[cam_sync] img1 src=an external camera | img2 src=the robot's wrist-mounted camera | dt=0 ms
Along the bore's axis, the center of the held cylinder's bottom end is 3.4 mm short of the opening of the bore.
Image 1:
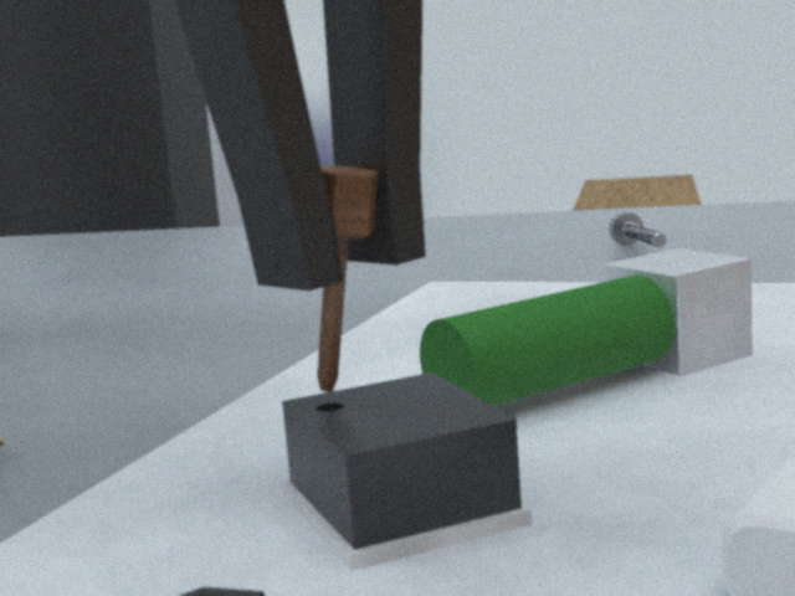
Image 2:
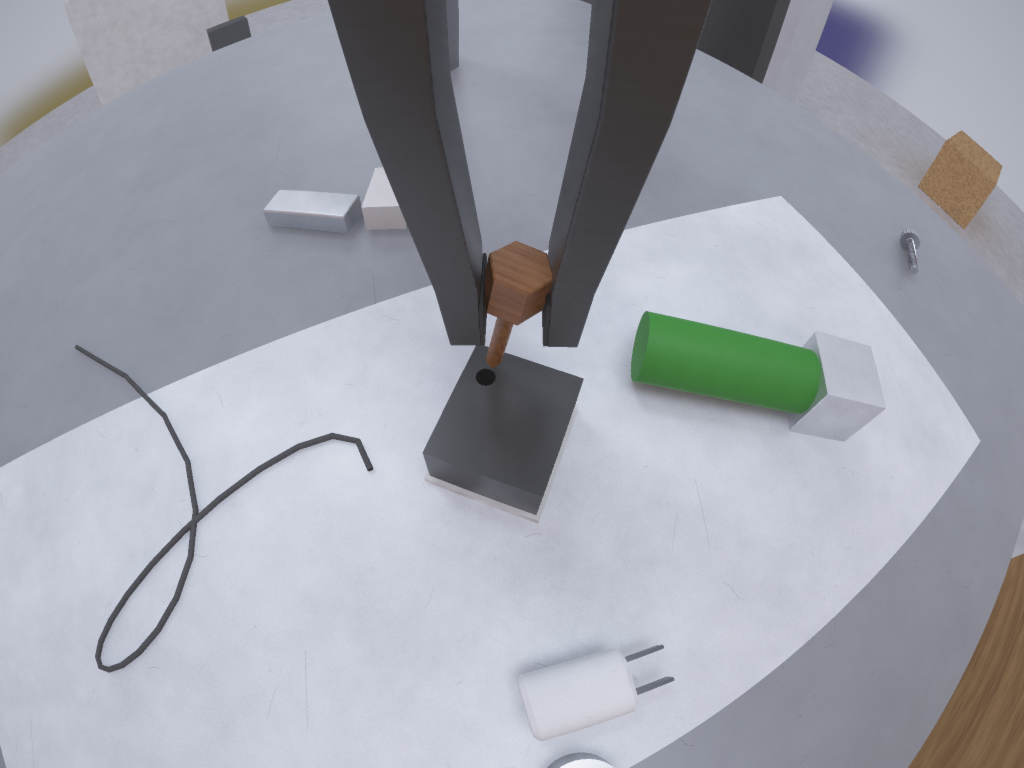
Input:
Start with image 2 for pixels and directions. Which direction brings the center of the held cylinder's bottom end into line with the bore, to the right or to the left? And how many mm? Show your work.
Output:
Tip at (492, 363), bore at (485, 377)
Gap along the axis ≈ 3.4 mm
Pushed straight in, it lands at (492, 368)
Its miss has a component of 6.8 px to the right
Scale that way ≈ 2.63 px/mm
Offset = 6.8 / 2.63 = 2.6 mm
Answer: left, 2.6 mm
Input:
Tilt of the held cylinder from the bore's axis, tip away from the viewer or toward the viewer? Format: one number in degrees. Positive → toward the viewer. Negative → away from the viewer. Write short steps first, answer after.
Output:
If it were straight, the held cylinder would be seen about 34° from end-on
It's seen about 29° from end-on
Its top leans 34 - 29 = 5° toward the viewer, so its tip points away from the viewer
Answer: -5
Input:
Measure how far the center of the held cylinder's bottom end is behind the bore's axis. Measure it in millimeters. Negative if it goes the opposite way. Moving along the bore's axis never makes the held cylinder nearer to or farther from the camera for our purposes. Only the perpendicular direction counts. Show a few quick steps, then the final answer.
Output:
Image 2: tip at (492, 363), bore at (485, 377)
Image 1: tip at (326, 389), bore at (329, 407)
Let g be the gap along the axis, d the offset away from image 2's camera, and s the offset to the right in image 2
s ≈ 2.6 mm
In image 2 it looks 5.1 mm out along the axis: 0.53 g + 0.85 d - 0.01 s = 5.1
In image 1 it looks 4.6 mm out along the axis: 0.95 g + 0.23 d + 0.19 s = 4.6
Solving: g = 3.4 mm, d = 3.9 mm
Answer: 3.9
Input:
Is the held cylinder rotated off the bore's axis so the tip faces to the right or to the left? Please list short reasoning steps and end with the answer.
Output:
Tip at (492, 363)
50 mm back along its center line: (516, 283)
If it were straight, that would be at (494, 269)
The difference has a component of 21.4 px to the right
At about 3.45 px/mm, that's 21.4 / 3.45 = 6.2 mm
Its top leans asin(6.2 / 50) = 7° that way, so its tip points to the left
Answer: left
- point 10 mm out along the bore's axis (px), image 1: (326, 370)
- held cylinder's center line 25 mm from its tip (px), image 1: (333, 297)
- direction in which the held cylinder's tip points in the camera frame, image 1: [-0.08, 0.98, 0.20]
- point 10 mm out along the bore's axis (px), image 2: (485, 362)
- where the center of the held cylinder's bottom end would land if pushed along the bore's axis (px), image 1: (327, 402)
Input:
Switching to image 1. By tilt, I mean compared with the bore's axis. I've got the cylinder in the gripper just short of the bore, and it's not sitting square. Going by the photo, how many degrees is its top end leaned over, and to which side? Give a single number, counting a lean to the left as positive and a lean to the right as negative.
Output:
-9°
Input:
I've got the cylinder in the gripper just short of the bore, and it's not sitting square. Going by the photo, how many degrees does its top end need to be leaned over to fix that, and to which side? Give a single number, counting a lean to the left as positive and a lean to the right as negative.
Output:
9°
